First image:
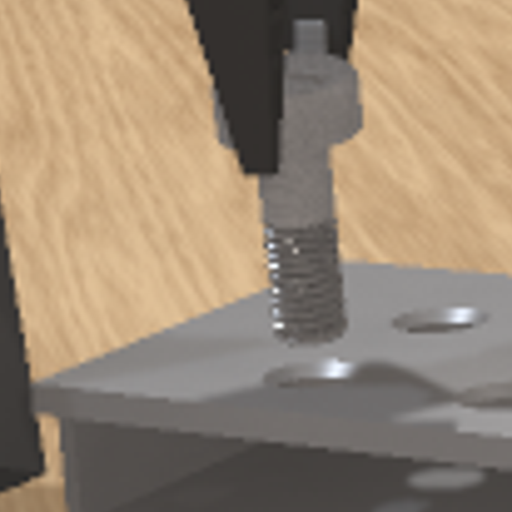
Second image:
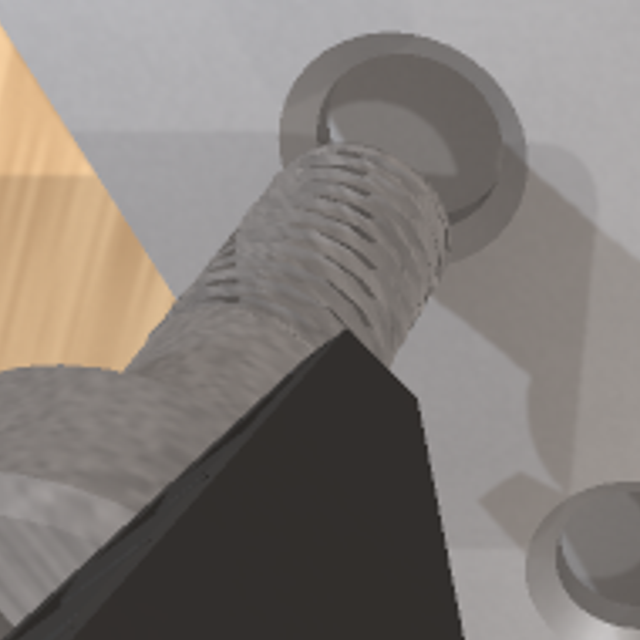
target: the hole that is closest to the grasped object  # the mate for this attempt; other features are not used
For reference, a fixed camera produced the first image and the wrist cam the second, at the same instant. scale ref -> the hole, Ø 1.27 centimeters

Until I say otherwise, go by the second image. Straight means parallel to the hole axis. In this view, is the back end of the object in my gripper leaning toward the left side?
Yes

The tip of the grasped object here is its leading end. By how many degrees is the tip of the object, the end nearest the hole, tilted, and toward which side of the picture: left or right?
6° to the right

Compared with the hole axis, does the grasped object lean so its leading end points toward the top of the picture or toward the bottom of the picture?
up

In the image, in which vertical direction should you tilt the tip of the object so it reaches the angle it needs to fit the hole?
Down

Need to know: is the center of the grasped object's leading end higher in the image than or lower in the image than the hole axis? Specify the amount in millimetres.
lower, 1.9 mm

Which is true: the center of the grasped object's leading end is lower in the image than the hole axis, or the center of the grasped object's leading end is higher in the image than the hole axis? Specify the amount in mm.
lower, 1.9 mm
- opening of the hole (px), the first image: (314, 375)
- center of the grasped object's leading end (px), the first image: (311, 331)
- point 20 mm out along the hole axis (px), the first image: (304, 252)
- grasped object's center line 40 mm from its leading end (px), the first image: (286, 93)
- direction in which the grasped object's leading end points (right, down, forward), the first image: [0.08, 0.89, 0.44]
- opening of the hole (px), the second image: (403, 154)
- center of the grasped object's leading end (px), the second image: (363, 222)
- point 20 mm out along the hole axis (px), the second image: (327, 271)
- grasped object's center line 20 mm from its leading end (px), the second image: (245, 398)
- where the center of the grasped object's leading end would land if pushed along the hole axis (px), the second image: (390, 181)
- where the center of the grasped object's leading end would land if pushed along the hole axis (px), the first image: (314, 378)

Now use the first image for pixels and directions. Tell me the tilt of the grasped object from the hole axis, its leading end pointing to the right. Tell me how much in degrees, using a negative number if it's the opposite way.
1
